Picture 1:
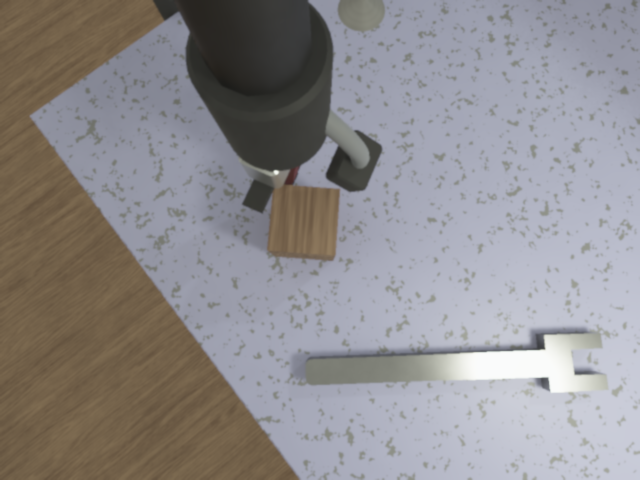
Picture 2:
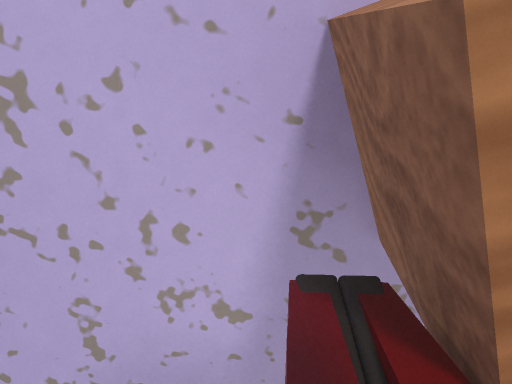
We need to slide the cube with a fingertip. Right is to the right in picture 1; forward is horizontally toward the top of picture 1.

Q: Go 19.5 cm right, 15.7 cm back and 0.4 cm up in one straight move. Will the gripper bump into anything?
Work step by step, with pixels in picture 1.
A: Path of the gripper's tip: (291, 179) to (496, 338)
Height above the table: 3.1 cm to 3.5 cm
After 0.3 cm, a finger hits the cube at (294, 185).
Answer: Yes
